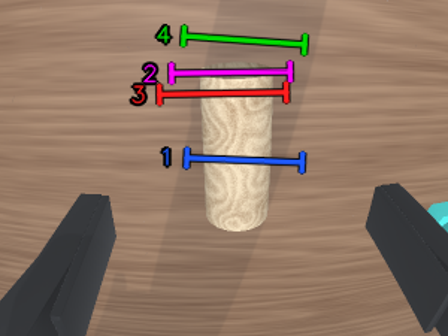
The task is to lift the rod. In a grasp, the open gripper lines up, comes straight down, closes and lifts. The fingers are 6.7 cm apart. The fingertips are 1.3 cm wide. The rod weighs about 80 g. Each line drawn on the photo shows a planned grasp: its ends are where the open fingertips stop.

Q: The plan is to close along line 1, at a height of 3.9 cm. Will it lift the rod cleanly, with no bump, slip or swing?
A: No.
